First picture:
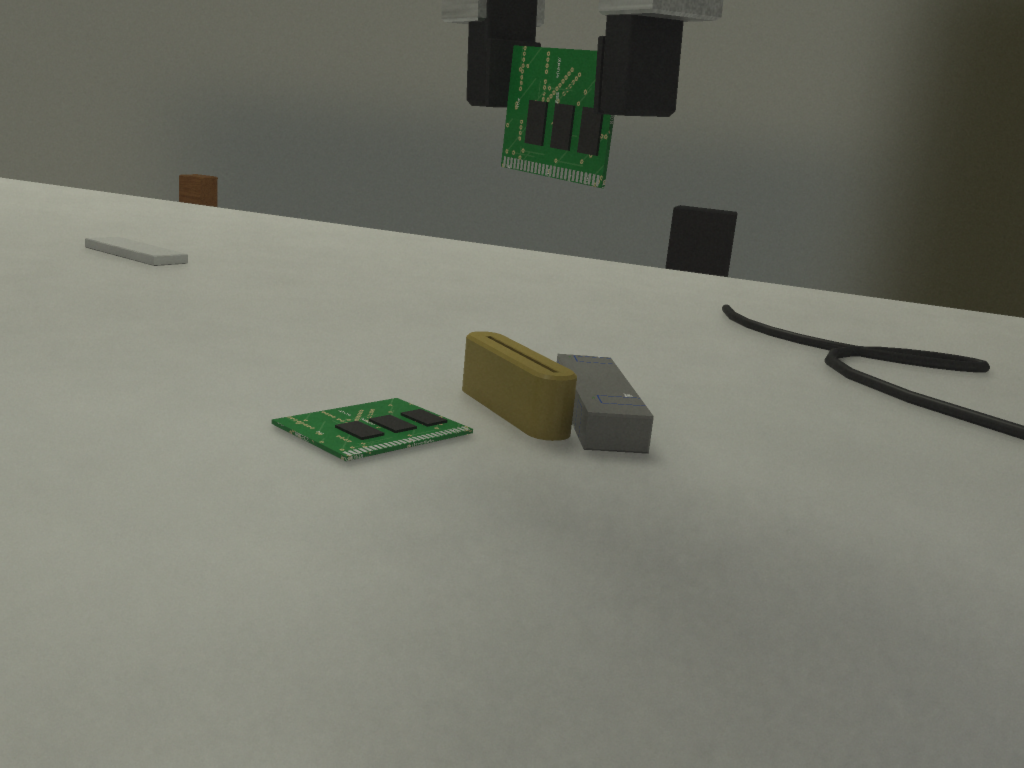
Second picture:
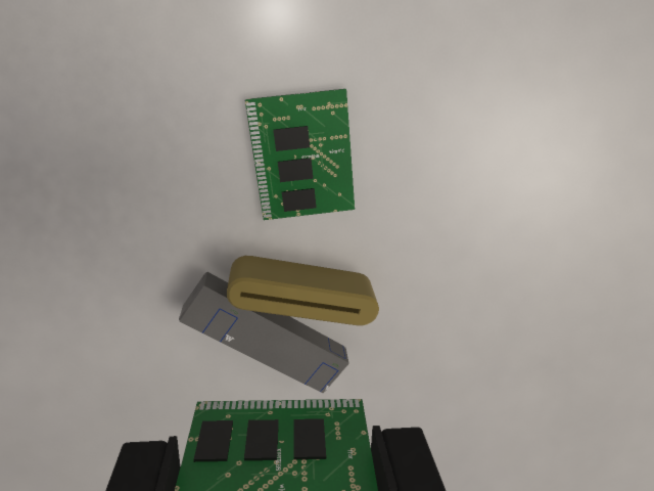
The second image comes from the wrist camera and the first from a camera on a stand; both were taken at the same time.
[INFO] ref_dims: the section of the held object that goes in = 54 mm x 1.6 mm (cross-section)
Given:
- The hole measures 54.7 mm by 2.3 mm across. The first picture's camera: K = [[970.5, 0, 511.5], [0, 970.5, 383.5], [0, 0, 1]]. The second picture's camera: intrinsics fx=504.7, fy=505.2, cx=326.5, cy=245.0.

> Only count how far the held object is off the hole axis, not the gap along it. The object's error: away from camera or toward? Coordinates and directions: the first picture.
Toward the camera.
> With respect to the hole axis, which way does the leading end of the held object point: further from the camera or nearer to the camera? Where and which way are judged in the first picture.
Further
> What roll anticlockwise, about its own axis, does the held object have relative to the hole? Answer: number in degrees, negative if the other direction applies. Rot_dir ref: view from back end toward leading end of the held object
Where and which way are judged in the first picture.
+10.9
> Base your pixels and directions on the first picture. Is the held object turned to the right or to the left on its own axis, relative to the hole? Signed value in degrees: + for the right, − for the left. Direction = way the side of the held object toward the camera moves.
+10.9
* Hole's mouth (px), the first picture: (520, 352)
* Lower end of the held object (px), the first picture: (549, 176)
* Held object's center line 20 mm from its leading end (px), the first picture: (556, 117)
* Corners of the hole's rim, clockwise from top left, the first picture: (485, 336), (491, 335), (559, 372), (553, 372)
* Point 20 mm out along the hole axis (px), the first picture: (525, 300)
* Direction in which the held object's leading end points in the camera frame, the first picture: [-0.11, 0.95, 0.29]
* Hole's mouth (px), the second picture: (301, 303)
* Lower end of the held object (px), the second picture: (280, 401)
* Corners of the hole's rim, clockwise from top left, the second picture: (241, 292), (360, 309), (358, 313), (240, 296)
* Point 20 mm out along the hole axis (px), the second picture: (303, 328)
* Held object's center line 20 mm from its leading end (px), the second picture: (278, 449)
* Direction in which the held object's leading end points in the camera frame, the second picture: [-0.06, -0.42, 0.91]
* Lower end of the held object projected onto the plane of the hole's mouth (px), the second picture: (279, 298)
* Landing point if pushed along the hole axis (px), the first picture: (531, 359)
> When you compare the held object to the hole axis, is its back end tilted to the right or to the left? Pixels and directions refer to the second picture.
Left
